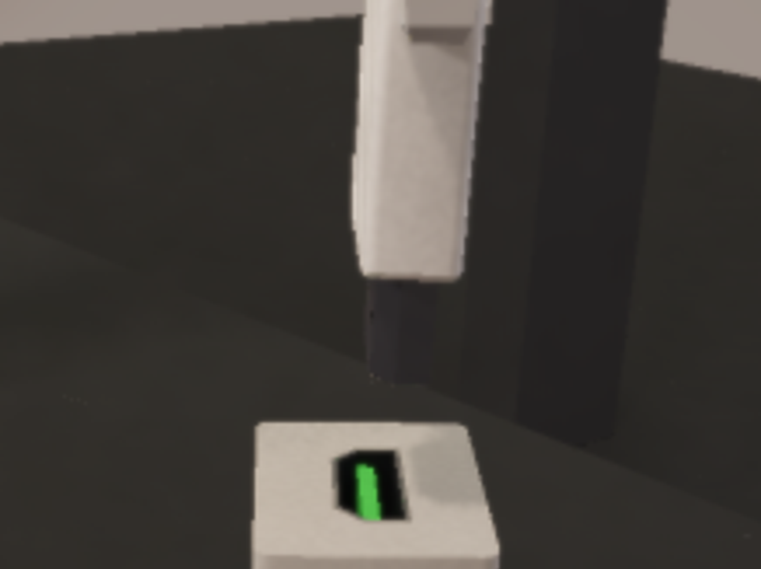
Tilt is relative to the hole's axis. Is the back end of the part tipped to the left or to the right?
right

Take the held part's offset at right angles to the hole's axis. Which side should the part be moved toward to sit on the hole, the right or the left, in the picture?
left

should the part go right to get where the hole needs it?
no

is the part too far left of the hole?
no
